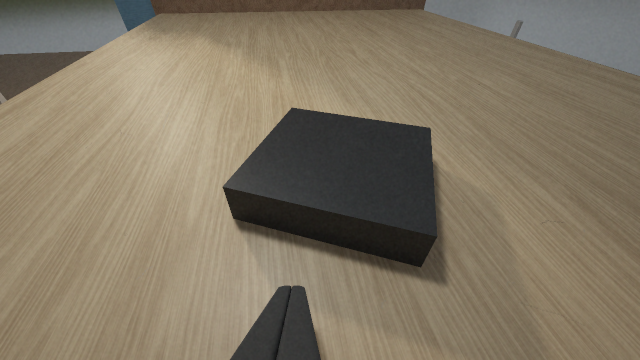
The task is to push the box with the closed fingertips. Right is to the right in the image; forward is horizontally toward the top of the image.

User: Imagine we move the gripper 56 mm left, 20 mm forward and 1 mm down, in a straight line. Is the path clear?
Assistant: Yes

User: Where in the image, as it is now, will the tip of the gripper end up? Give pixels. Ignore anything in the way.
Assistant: (175, 247)

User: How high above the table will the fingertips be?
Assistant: 19 mm

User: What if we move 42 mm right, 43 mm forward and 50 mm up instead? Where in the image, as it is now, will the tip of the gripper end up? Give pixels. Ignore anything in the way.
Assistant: (396, 127)

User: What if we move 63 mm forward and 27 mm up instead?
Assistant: (298, 147)

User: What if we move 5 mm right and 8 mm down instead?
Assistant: (305, 298)

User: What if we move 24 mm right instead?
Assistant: (351, 290)
